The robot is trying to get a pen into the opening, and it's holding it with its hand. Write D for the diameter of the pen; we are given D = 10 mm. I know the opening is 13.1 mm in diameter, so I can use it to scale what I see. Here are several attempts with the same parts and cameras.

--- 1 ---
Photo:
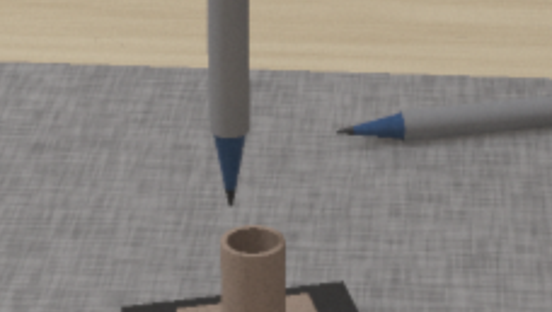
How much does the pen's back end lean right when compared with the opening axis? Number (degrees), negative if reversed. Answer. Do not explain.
0

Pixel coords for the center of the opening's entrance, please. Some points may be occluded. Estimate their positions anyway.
(252, 240)

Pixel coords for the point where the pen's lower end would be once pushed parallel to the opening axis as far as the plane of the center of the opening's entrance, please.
(231, 236)

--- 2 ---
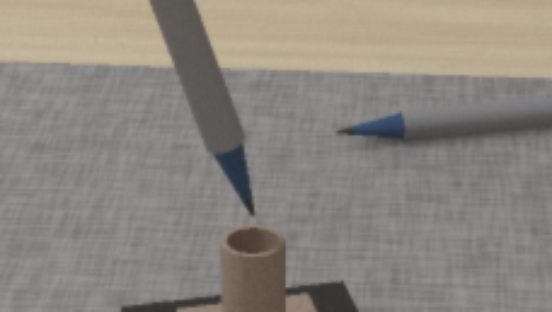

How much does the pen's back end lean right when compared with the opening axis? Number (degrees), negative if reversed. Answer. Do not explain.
-18

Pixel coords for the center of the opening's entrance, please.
(252, 240)

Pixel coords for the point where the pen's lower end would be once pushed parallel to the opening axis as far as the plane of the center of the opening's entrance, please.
(253, 240)

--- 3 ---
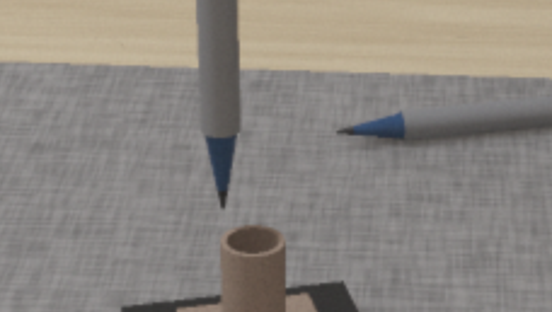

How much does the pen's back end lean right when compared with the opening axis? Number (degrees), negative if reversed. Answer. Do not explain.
-1

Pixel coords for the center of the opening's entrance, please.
(252, 240)

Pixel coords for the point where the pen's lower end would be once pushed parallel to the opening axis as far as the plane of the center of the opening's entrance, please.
(223, 226)

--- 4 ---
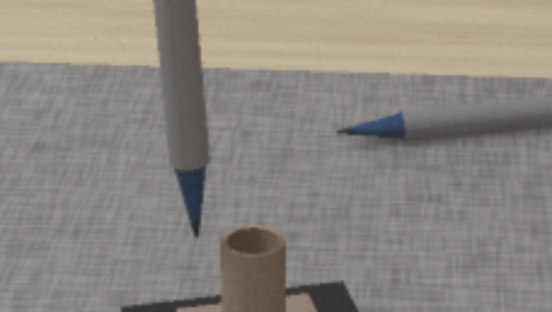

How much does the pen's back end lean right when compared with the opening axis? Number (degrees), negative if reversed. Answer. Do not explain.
-4

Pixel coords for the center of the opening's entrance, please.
(252, 240)

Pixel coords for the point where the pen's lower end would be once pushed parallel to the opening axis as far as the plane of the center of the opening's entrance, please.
(197, 242)

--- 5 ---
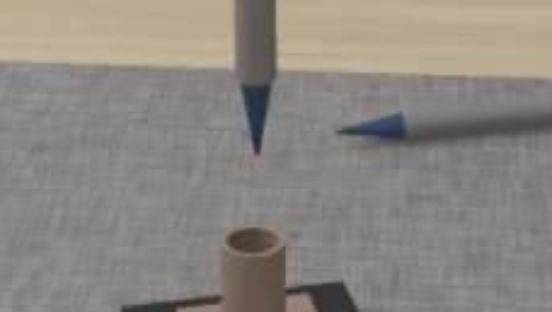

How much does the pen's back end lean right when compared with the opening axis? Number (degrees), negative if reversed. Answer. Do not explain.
0

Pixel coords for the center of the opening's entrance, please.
(252, 240)

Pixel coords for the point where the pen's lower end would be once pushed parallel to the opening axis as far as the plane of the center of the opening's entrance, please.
(257, 228)

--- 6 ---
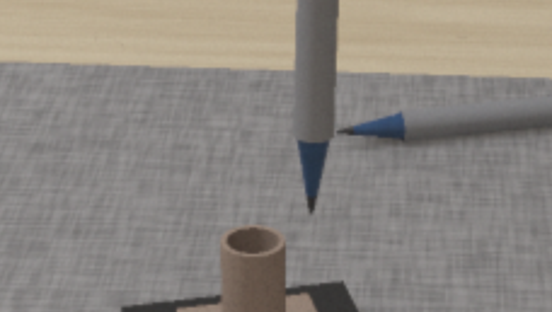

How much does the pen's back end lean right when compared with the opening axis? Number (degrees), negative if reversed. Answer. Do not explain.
1

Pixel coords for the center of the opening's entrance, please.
(252, 240)

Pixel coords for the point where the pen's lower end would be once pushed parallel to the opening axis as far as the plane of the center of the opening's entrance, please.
(310, 237)

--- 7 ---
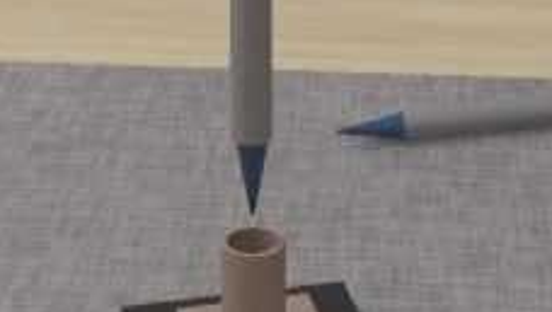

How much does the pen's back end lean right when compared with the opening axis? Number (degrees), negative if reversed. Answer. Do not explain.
0

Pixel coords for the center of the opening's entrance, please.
(252, 240)

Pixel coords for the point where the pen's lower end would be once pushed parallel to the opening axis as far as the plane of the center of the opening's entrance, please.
(252, 240)

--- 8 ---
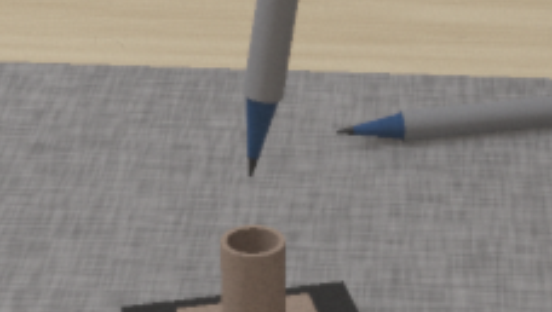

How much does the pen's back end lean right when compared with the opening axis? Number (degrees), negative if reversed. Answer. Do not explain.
9

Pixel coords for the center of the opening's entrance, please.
(252, 240)

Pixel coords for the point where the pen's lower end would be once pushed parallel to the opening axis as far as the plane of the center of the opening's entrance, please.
(250, 230)
